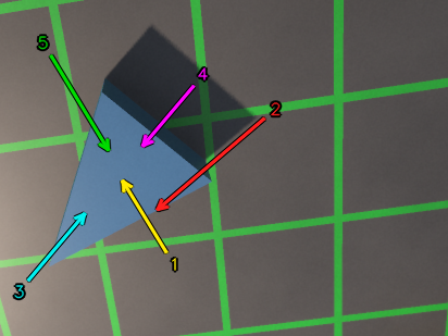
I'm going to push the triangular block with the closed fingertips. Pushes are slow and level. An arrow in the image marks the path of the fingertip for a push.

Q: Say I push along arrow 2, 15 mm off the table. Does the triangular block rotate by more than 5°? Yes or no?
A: Yes
